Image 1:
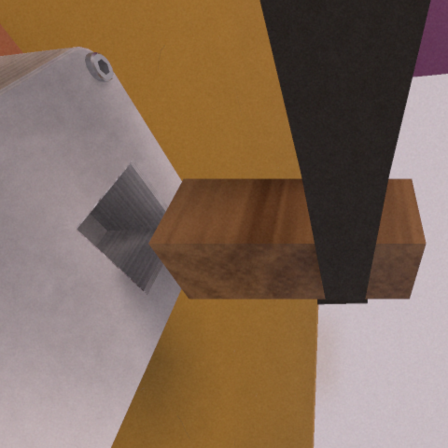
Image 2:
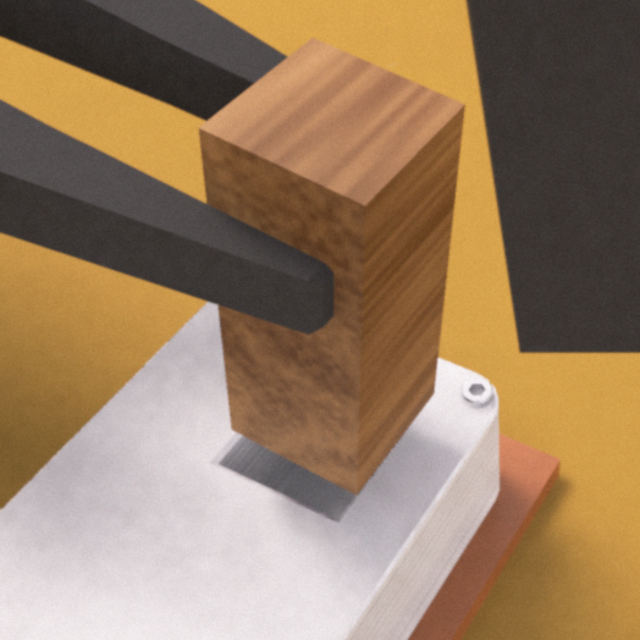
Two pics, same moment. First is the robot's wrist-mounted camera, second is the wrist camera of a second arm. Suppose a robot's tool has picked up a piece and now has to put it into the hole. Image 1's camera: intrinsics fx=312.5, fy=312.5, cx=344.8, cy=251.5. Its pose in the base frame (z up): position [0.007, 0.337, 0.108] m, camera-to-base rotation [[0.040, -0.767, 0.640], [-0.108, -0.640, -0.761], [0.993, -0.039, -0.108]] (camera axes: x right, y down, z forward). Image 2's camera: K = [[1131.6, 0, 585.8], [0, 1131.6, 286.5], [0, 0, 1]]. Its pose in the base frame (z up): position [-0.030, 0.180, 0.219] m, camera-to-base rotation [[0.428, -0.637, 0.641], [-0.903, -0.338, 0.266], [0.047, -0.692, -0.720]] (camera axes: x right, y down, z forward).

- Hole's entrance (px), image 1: (140, 227)
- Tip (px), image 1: (186, 239)
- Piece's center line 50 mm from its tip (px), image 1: (345, 239)
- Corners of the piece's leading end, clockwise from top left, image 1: (183, 178), (211, 237), (188, 299), (148, 243)
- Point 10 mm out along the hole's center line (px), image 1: (171, 226)
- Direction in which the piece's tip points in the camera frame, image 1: [-1.00, 0.00, 0.00]
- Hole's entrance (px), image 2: (317, 436)
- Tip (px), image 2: (335, 411)
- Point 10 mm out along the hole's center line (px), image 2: (311, 404)
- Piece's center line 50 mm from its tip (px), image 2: (336, 218)
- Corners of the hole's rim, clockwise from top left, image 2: (300, 364), (414, 412), (336, 516), (216, 461)
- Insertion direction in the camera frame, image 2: [-0.05, 0.69, 0.72]
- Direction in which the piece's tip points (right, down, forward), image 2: [-0.16, 0.68, 0.72]
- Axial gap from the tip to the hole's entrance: 0.012 m
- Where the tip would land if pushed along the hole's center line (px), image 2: (342, 448)
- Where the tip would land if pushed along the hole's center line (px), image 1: (151, 241)

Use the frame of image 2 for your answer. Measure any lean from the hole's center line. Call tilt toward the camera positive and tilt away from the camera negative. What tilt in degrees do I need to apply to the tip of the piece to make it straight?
+3°

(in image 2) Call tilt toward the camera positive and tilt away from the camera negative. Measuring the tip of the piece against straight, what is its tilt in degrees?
-3°

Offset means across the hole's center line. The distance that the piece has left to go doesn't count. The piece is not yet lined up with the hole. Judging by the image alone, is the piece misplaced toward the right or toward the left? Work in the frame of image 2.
Toward the right

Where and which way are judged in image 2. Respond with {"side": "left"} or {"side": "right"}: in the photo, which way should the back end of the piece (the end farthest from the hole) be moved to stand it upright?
{"side": "left"}

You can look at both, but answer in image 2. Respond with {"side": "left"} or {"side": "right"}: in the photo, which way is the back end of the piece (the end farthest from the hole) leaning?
{"side": "right"}

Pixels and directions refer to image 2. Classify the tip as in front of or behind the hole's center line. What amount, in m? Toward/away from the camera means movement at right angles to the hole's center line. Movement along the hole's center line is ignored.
In front, 0.004 m

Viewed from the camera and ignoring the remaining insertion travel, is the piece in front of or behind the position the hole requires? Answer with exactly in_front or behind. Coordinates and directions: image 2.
in_front
